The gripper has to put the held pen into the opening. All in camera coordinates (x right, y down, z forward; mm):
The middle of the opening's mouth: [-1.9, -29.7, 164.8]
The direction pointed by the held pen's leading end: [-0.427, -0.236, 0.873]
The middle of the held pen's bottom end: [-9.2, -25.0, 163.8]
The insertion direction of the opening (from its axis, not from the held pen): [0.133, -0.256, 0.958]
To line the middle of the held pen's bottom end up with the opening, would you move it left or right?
right

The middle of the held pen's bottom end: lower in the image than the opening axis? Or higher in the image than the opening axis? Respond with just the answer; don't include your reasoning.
lower

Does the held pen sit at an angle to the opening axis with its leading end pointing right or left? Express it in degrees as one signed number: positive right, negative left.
-33
